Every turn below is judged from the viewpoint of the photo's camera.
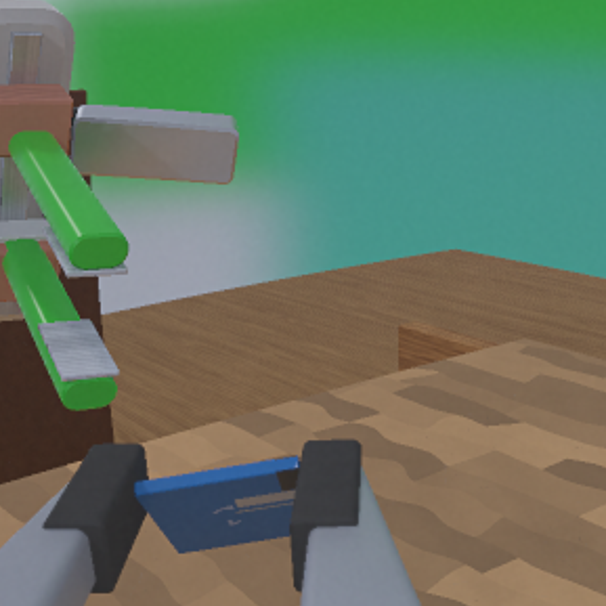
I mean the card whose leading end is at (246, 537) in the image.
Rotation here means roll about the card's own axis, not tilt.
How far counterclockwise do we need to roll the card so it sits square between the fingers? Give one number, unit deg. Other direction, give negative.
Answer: -9

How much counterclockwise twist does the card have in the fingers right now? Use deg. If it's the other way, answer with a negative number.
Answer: +9
